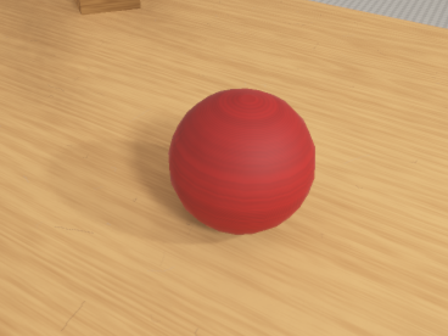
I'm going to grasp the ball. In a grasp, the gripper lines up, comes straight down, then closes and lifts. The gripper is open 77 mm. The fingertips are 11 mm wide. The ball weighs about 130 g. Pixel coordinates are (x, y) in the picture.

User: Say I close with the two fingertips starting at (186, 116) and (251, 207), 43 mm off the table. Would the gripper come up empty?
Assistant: No
